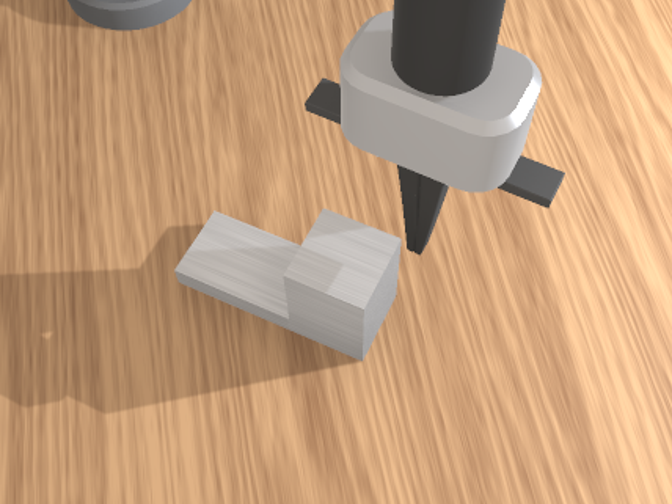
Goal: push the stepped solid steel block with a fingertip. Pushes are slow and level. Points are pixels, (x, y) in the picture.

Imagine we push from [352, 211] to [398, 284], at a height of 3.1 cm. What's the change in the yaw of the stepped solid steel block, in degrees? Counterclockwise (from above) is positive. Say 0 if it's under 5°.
-15
